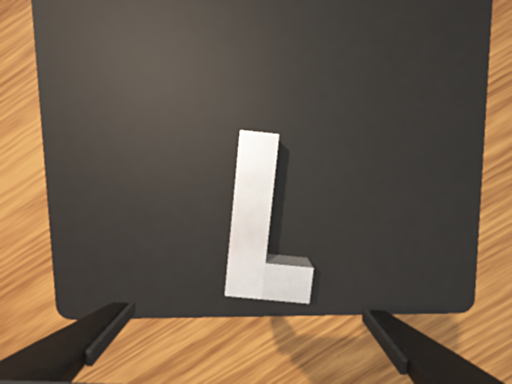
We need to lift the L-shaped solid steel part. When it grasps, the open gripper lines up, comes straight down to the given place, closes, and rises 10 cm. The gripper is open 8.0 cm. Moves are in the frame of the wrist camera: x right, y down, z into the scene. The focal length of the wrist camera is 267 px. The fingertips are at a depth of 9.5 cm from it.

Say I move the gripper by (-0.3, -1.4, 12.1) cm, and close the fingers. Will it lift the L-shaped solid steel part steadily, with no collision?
Yes.

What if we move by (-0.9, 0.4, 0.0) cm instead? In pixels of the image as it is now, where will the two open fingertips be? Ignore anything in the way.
(108, 318) and (335, 325)

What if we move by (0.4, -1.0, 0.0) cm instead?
(146, 278) and (372, 285)
